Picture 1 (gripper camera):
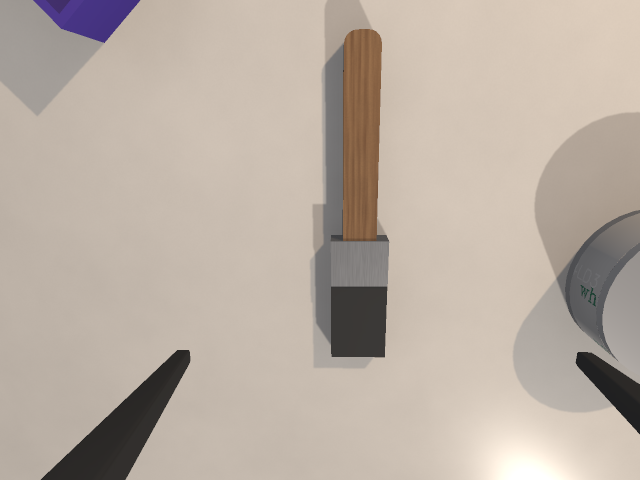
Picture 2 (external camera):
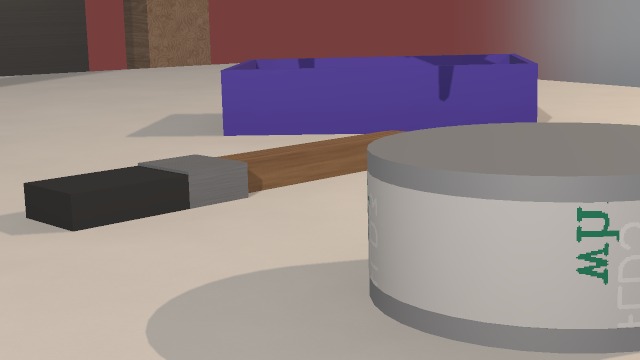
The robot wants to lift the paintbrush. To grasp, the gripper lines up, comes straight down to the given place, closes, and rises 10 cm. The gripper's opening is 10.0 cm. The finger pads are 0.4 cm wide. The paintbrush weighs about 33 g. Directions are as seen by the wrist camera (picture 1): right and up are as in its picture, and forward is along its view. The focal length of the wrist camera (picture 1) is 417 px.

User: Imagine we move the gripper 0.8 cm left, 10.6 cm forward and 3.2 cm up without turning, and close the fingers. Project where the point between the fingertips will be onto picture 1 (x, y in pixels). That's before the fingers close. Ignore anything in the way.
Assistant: [335, 236]

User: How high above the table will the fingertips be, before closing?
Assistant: 2.1 cm

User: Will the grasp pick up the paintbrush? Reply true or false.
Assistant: false
